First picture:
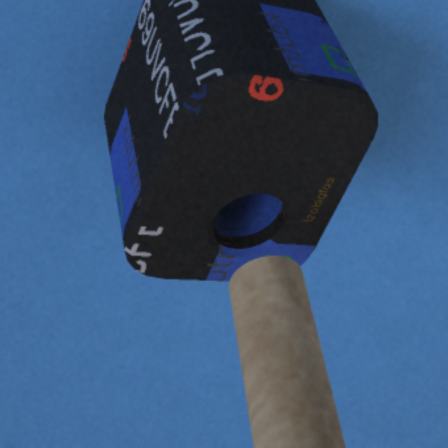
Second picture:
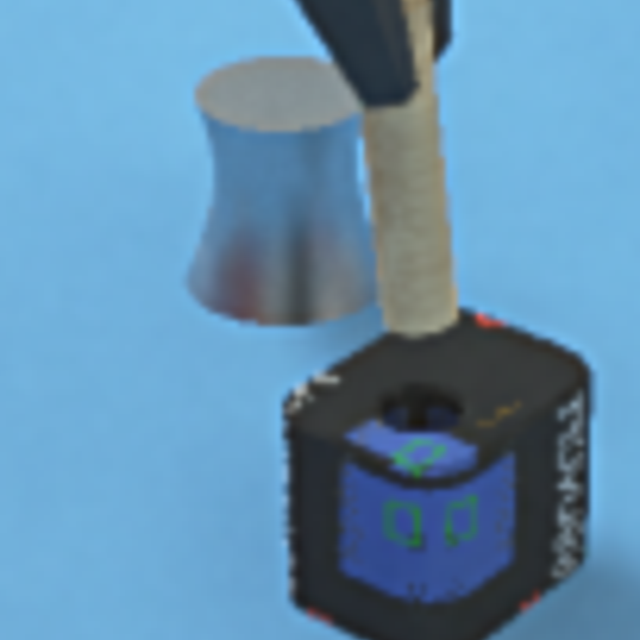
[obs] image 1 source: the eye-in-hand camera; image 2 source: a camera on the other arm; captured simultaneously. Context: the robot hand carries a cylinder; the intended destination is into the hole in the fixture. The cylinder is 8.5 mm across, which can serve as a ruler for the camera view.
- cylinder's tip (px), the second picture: (420, 316)

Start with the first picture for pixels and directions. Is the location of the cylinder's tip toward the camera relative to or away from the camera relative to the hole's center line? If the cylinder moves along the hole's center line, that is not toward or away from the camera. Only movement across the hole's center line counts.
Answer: toward

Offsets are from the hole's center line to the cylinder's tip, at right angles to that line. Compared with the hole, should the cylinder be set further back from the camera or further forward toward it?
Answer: Further back
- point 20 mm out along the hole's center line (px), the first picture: (296, 367)
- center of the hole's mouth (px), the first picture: (250, 225)
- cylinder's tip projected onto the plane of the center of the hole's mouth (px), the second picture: (420, 395)
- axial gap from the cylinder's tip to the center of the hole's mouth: 10 mm
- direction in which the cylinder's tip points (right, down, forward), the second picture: [0.03, 0.89, 0.46]
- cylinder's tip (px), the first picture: (266, 281)
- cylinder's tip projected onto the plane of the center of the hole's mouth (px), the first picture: (244, 213)
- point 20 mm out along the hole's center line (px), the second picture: (420, 252)
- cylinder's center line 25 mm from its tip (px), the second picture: (399, 112)
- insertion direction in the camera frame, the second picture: [-0.06, 0.88, 0.47]
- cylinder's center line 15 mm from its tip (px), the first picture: (291, 406)
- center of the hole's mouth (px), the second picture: (420, 408)

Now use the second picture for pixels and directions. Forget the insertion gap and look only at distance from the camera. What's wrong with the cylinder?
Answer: Too far from the camera.

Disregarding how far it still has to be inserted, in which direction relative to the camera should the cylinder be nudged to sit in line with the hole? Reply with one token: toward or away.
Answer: toward
